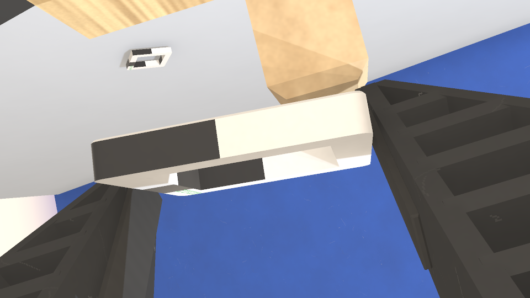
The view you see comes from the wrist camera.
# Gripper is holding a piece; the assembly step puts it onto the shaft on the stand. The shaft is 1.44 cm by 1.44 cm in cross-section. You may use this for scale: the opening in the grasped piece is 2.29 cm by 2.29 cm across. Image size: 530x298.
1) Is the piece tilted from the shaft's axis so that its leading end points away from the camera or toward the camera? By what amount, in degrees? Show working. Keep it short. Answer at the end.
Leading end at (249, 138)
10 mm back along its center line: (259, 208)
If it were straight, that would be at (266, 207)
The difference has a component of 0.2 px toward the camera
At about 0.68 px/mm, that's 0.2 / 0.68 = 0.3 mm
Its tail end leans asin(0.3 / 10) = 2° that way, so its leading end points away from the camera
Answer: 2° away
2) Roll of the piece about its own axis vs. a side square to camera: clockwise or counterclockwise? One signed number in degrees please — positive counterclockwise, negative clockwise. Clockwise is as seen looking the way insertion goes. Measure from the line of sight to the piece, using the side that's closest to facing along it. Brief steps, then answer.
Across its leading end, its midline runs from (141, 158) to (365, 117)
Square to the camera, that would run from (134, 155) to (363, 122)
So it's rolled about 11° counterclockwise
Answer: +11
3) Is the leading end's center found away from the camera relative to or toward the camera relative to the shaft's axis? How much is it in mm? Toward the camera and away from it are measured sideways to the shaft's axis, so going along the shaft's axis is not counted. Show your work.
Leading end at (249, 138), shaft at (324, 96)
Gap along the axis ≈ 4.2 mm
Pushed straight on, it lands at (242, 110)
Its miss has a component of 7.4 px toward the camera
Scale that way ≈ 1.49 px/mm
Offset = 7.4 / 1.49 = 5.0 mm
Answer: 5.0 mm toward
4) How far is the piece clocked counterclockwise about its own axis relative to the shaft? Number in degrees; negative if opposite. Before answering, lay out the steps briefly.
Across its leading end, its midline runs from (141, 158) to (365, 117)
Matched to the shaft, that would run from (141, 158) to (365, 117)
So it's rolled about 0°
Answer: 0
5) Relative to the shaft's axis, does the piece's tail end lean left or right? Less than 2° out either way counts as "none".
Left
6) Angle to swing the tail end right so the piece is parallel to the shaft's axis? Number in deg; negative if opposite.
+5
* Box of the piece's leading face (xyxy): [85, 88, 365, 169]
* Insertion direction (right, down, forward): [-0.24, -0.96, 0.15]
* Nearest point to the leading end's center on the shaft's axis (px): (331, 123)
